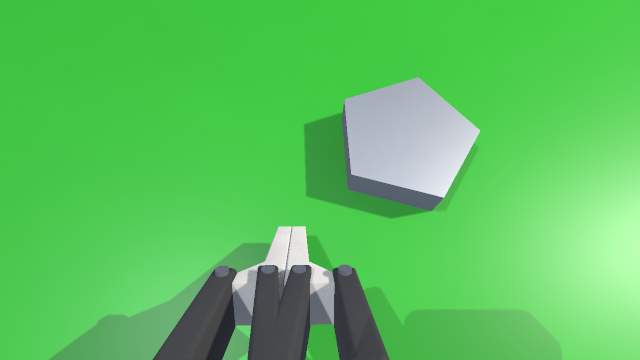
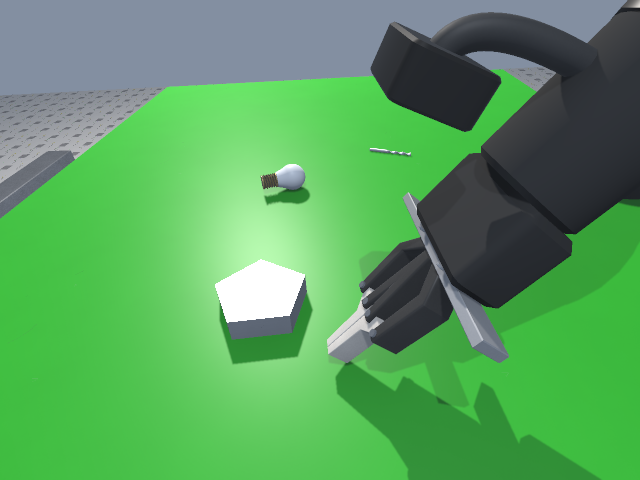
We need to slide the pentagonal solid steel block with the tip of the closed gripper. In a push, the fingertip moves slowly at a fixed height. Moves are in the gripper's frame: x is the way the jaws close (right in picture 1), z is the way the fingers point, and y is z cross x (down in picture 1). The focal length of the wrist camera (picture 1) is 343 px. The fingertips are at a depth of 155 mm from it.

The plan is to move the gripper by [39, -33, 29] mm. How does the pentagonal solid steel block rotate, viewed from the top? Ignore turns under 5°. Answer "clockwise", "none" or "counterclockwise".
clockwise

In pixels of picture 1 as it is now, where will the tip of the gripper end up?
[370, 156]

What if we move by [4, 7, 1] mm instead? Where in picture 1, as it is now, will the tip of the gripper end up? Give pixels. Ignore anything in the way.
[300, 255]

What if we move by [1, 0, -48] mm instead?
[285, 311]
